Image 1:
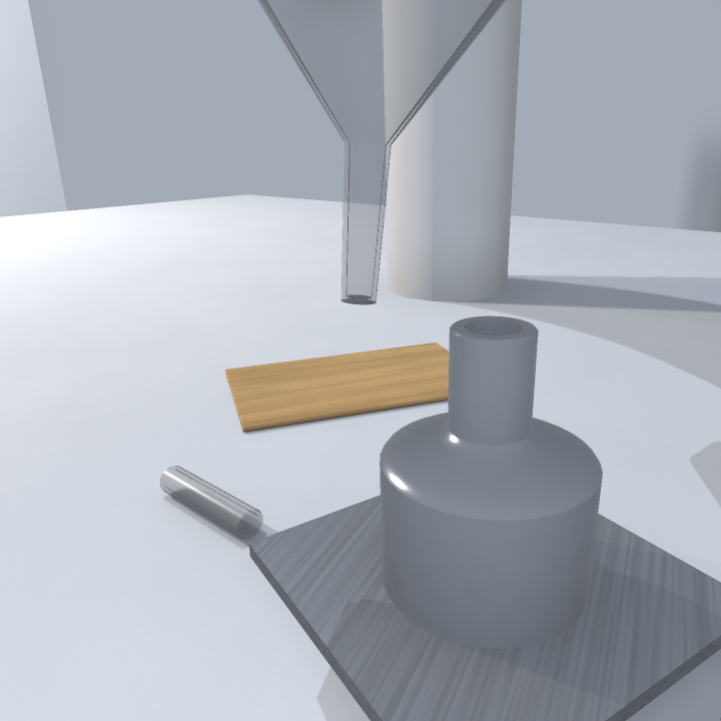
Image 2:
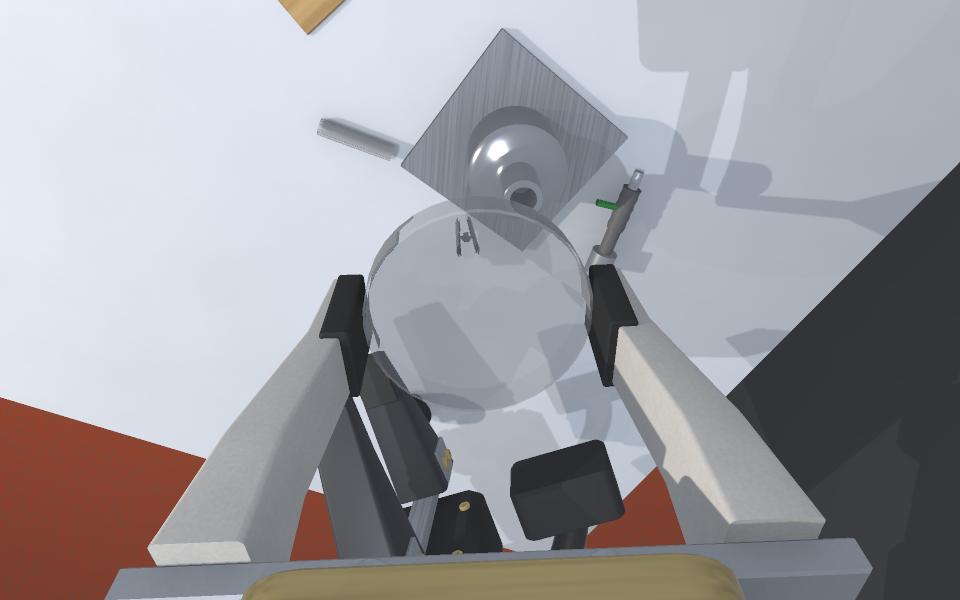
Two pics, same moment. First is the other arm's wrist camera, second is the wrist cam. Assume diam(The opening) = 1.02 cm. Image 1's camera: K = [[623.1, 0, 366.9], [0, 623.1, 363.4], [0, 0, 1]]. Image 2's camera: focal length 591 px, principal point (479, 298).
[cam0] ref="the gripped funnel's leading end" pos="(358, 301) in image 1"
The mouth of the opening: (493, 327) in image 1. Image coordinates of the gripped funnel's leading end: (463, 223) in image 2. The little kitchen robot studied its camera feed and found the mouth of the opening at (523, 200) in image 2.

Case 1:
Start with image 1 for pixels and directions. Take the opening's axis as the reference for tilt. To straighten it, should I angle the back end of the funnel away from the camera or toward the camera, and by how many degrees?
Toward the camera, 5 degrees
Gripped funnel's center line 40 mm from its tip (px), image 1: (373, 50)
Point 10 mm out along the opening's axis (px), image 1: (495, 270)
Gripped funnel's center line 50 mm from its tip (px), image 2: (473, 281)
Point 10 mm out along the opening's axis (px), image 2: (525, 211)
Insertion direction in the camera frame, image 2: [-0.02, -0.55, 0.83]
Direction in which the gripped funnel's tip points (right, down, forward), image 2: [-0.08, -0.46, 0.88]
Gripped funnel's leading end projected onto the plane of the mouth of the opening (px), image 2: (463, 217)
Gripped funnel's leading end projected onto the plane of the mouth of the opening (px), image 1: (359, 328)

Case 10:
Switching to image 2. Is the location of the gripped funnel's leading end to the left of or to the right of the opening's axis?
Left

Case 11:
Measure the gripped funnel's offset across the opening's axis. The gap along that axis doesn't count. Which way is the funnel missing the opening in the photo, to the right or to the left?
It's missing it to the left.

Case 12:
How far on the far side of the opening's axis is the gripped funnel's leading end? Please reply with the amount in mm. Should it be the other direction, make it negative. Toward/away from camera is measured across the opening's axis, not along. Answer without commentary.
4

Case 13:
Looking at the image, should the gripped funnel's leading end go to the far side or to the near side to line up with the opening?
Near side
